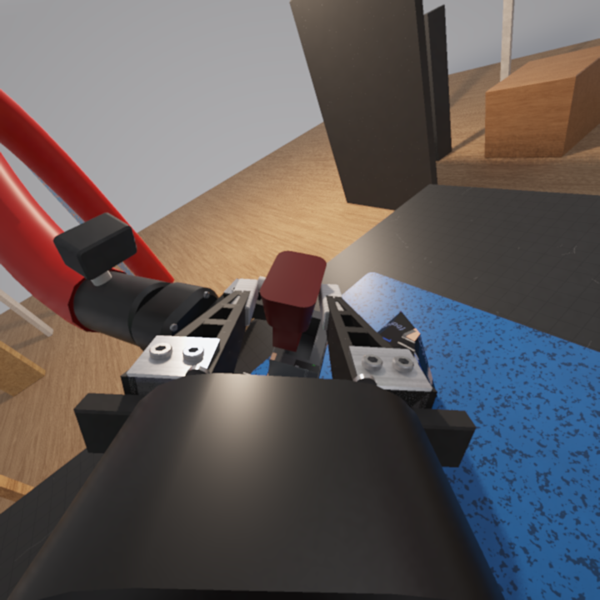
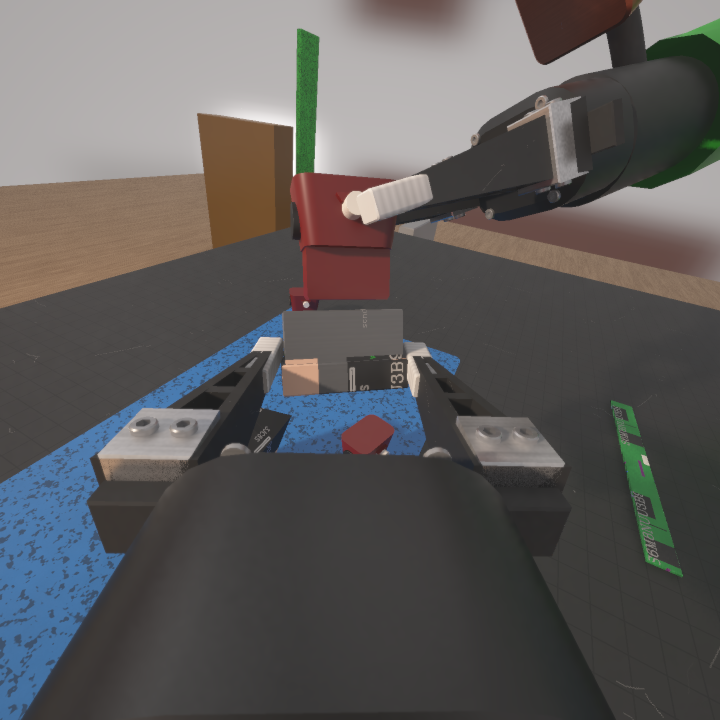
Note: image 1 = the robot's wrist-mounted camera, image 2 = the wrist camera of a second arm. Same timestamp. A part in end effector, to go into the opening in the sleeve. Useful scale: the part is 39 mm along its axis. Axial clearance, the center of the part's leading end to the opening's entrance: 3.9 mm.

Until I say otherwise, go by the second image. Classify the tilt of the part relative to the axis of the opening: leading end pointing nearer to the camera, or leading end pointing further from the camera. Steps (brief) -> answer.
Leading end at (345, 299)
30 mm back along its center line: (344, 214)
If it were straight, that would be at (343, 215)
The difference has a component of 1.0 px nearer to the camera
At about 0.79 px/mm, that's 1.0 / 0.79 = 1.3 mm
Its back end leans asin(1.3 / 30) = 2° that way, so its leading end points further from the camera
Final answer: further
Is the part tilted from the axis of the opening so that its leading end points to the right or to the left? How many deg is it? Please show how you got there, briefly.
Leading end at (345, 299)
30 mm back along its center line: (344, 214)
If it were straight, that would be at (343, 215)
The difference has a component of 1.4 px to the right
At about 2.78 px/mm, that's 1.4 / 2.78 = 0.5 mm
Its back end leans asin(0.5 / 30) = 1° that way, so its leading end points to the left
Final answer: left, 1°
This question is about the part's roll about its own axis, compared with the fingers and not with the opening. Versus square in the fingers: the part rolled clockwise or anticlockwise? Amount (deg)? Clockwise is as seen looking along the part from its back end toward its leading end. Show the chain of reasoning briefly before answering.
Across its leading end, its midline runs from (307, 299) to (382, 299)
Square in the fingers, that would run from (309, 299) to (378, 299)
So it's rolled about 13° clockwise
Final answer: clockwise, 13°
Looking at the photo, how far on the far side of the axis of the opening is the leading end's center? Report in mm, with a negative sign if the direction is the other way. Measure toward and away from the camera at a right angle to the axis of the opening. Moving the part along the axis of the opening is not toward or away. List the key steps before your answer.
The second image: leading end at (345, 299), opening at (338, 310)
The first image: leading end at (291, 329), opening at (303, 335)
Let g be the gap along the axis, d the offset away from the second image's camera, and s the offset to the right in the second image
s ≈ 2.8 mm
In the second image it looks 4.0 mm out along the axis: 1.0 g - 0.02 d = 4.0
In the first image it looks -7.5 mm across the axis (right is positive): 0.96 d - 0.28 s = -7.5
Solving: g = 3.9 mm, d = -7.0 mm
Final answer: -7.0
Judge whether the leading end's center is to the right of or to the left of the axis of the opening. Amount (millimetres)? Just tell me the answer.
right, 2.8 mm
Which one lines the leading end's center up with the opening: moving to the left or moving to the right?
left
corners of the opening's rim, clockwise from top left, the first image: (299, 313), (321, 319), (309, 360), (284, 353)
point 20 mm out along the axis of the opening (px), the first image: (308, 311)
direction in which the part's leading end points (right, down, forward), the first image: [-0.07, 0.70, 0.71]
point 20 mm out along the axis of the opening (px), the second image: (337, 258)
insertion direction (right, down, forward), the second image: [0.02, 0.99, 0.13]
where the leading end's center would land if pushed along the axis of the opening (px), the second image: (346, 310)
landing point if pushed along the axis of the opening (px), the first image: (290, 333)
